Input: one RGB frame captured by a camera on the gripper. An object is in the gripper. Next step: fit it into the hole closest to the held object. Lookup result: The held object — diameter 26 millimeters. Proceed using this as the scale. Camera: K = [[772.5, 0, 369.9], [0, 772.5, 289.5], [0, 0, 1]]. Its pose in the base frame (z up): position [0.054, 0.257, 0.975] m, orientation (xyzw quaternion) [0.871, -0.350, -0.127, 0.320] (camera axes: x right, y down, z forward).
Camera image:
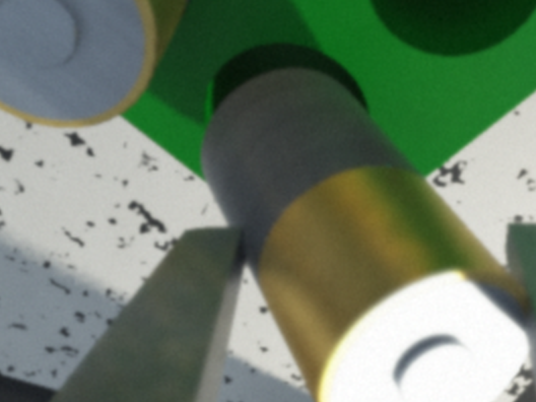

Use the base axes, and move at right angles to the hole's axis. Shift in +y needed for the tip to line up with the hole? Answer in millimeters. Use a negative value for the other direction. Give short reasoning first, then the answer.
Move right ≈ -0.2 mm, along [0.56, -0.83, 0.00]
Move away from the camera ≈ -0.9 mm, along [-0.83, -0.56, 0.00]
y: -0.2 × -0.83 + -0.9 × -0.56 = 0.7 mm
So: 0.7
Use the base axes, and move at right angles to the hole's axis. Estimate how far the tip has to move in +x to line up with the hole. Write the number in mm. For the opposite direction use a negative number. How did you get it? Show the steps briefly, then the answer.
Move right ≈ -0.2 mm, along [0.56, -0.83, 0.00]
Move away from the camera ≈ -0.9 mm, along [-0.83, -0.56, 0.00]
x: -0.2 × 0.56 + -0.9 × -0.83 = 0.6 mm
So: 0.6
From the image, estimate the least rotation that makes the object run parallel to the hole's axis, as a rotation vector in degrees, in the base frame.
[-17, -16, 0]
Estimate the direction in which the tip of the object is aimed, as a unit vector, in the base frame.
[-0.27, 0.29, -0.92]
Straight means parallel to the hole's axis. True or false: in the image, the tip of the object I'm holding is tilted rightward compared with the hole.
False
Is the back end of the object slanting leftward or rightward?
It slants rightward.
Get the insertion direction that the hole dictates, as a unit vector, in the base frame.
[0.00, 0.00, -1.00]
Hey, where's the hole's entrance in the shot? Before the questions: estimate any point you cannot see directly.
[286, 123]
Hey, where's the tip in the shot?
[284, 148]
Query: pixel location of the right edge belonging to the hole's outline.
[368, 138]
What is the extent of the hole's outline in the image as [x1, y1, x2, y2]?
[202, 43, 369, 193]
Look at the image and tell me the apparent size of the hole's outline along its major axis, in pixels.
168 px
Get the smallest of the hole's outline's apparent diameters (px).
148 px
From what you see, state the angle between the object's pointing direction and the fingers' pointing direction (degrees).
24°
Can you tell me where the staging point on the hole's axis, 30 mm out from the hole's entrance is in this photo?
[268, 235]
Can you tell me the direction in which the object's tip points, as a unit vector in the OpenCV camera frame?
[-0.40, -0.61, 0.69]
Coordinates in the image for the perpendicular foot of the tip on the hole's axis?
[283, 142]
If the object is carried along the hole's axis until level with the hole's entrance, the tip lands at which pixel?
[287, 128]
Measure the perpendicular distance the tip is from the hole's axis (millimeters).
0.9 mm
